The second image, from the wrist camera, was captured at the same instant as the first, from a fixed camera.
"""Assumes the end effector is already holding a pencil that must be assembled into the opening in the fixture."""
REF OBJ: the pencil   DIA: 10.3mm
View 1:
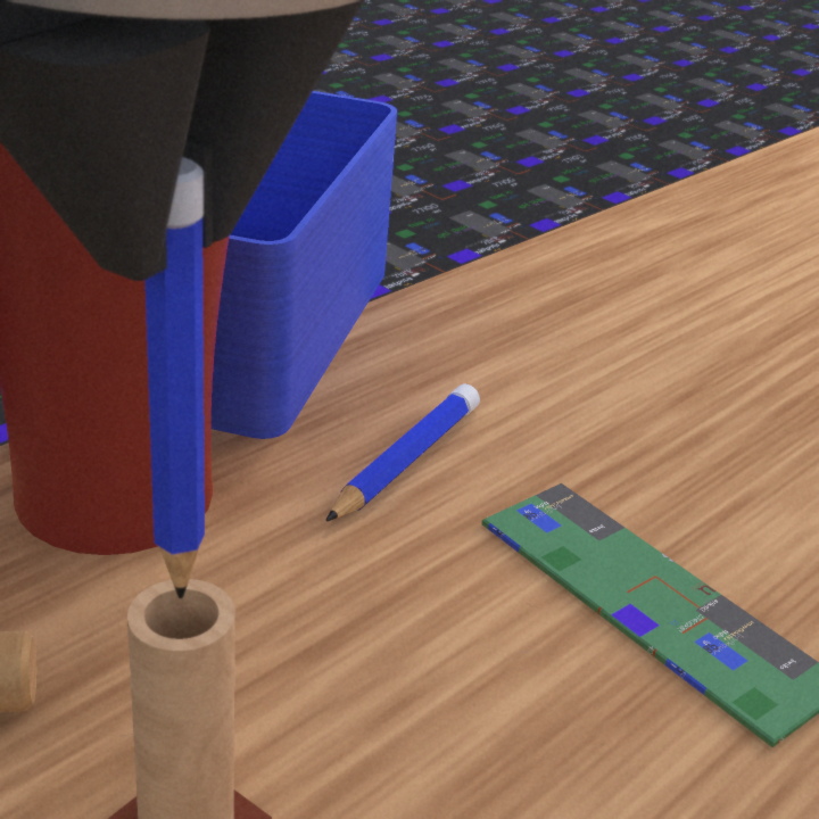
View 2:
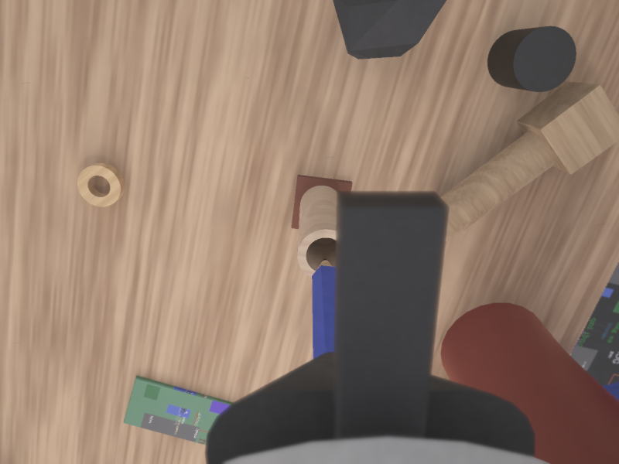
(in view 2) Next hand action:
It's lined up and straight, so push it straight in.
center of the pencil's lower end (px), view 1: [180, 597]
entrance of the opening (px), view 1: [181, 613]
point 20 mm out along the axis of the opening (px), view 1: [179, 539]
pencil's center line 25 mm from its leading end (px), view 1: [178, 500]
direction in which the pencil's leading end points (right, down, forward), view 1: [-0.08, 0.84, 0.54]
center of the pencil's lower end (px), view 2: [325, 259]
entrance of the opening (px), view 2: [325, 255]
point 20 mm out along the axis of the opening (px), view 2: [327, 278]
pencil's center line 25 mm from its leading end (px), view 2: [327, 289]
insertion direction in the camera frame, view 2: [0.00, -0.35, 0.94]
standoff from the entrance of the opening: 5.2 mm
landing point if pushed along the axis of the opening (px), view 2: [324, 254]
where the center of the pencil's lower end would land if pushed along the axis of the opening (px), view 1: [181, 615]
